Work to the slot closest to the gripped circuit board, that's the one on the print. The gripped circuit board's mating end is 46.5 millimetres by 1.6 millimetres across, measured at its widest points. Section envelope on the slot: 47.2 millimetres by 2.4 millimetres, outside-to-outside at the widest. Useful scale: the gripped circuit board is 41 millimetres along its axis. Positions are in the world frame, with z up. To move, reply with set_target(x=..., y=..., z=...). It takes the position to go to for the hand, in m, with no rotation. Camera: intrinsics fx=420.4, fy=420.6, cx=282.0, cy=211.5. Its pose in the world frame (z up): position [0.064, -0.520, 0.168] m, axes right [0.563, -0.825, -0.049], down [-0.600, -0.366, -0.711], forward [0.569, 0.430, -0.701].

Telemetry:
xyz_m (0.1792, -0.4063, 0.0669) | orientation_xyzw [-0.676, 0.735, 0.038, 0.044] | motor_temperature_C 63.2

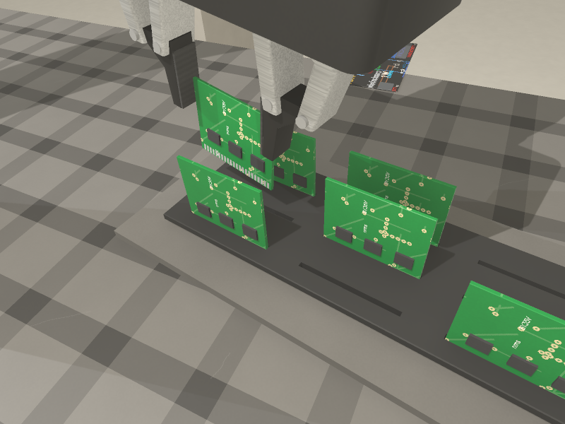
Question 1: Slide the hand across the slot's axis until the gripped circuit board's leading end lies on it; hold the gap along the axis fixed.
set_target(x=0.1773, y=-0.4167, z=0.0669)
